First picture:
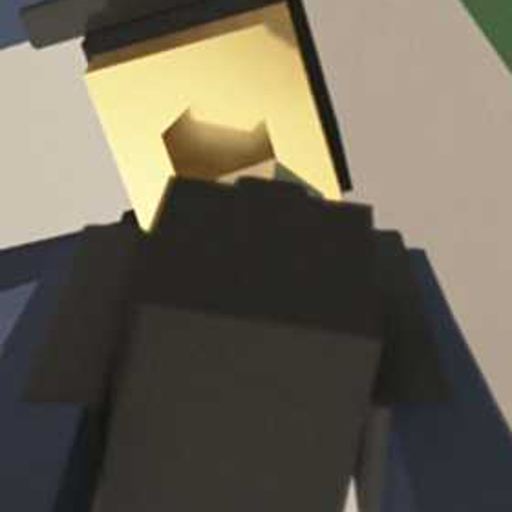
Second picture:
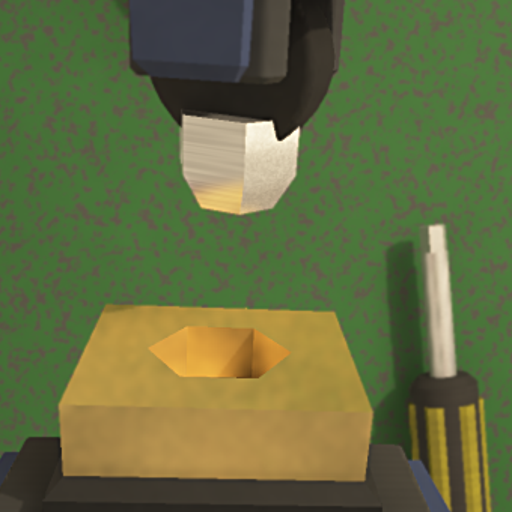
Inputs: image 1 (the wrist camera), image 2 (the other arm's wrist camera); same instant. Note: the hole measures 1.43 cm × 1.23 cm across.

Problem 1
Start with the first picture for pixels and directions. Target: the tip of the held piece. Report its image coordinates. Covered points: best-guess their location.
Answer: (269, 195)
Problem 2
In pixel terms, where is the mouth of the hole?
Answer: (219, 147)
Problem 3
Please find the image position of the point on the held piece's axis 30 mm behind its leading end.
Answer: (238, 399)
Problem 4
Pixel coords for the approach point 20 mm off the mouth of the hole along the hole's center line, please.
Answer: (211, 232)
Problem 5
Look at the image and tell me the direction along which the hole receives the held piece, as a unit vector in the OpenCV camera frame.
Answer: [-0.05, -0.33, 0.94]
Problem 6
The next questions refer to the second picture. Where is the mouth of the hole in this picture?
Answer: (219, 350)
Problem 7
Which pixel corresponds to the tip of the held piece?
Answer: (234, 201)
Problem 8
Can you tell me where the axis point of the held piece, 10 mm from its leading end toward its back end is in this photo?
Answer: (238, 97)
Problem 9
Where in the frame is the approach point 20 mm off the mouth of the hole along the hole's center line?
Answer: (226, 144)
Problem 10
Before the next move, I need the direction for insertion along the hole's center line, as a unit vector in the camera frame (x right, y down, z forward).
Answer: [-0.05, 0.93, 0.37]
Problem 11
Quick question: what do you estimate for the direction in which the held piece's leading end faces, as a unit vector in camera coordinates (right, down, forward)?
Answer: [-0.06, 0.89, 0.45]
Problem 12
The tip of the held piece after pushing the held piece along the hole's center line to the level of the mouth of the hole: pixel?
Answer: (230, 329)
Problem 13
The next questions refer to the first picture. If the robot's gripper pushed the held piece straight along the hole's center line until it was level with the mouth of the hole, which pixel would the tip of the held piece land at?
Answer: (268, 142)
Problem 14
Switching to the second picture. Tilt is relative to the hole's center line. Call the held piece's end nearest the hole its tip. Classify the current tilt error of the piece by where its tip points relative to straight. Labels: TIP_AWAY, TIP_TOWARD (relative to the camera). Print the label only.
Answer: TIP_AWAY
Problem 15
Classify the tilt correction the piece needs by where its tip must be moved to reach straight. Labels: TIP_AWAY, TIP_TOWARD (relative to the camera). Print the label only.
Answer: TIP_TOWARD
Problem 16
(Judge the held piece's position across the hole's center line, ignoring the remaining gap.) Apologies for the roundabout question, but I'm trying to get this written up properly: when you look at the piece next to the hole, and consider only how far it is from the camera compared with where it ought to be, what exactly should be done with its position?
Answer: Move it closer to the camera
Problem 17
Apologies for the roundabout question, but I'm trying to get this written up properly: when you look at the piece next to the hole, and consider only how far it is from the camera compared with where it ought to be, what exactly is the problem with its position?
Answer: It's too far from the camera
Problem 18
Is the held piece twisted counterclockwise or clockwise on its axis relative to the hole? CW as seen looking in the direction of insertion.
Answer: clockwise
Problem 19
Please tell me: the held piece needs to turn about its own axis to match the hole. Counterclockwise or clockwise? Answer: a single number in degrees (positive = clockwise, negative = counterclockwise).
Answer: -24
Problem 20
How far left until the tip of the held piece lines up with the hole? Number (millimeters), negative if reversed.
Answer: 1.0
